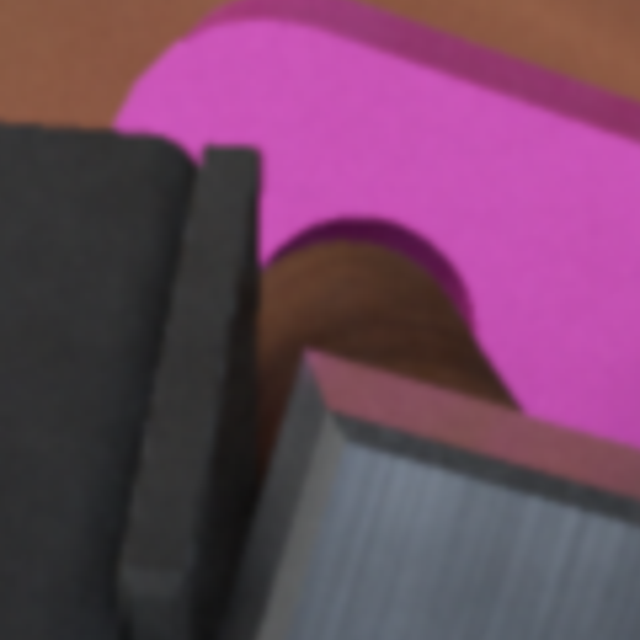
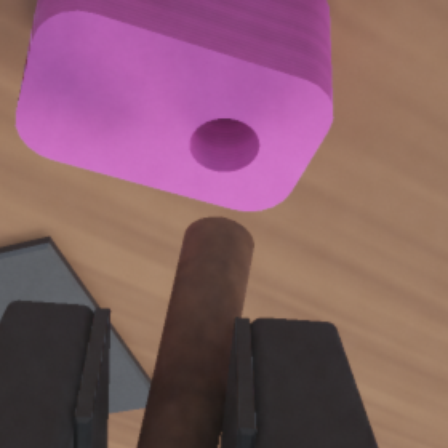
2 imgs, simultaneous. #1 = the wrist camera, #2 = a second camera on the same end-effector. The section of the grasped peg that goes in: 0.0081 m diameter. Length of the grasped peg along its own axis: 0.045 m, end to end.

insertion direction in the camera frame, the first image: [0.01, -0.26, 0.96]
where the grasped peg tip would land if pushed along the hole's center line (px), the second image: (223, 153)
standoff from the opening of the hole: 13.3 mm
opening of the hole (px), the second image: (224, 146)
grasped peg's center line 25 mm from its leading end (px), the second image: (182, 421)
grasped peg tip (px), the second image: (220, 236)

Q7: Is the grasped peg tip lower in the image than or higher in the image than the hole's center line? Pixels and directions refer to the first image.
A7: higher

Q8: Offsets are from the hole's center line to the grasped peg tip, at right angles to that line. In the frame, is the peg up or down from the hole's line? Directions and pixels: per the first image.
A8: It's up from the line in the frame.
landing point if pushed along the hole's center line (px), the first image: (361, 302)
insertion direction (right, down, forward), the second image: [0.06, -0.88, 0.47]
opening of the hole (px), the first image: (359, 333)
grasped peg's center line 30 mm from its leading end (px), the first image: (429, 564)
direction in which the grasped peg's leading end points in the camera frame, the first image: [-0.11, -0.26, 0.96]
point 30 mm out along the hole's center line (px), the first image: (310, 501)
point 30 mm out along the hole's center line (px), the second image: (215, 351)
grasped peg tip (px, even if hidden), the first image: (343, 363)

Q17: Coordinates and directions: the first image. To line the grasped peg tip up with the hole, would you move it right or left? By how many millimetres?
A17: left, 0.1 mm
